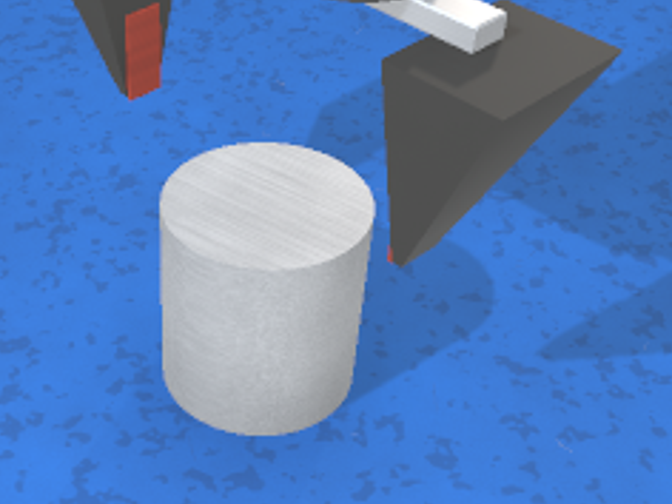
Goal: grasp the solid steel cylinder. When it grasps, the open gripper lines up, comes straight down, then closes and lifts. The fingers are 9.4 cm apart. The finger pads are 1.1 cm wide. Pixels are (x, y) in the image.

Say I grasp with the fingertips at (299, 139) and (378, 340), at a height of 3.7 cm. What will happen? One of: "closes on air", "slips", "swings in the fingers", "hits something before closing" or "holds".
slips
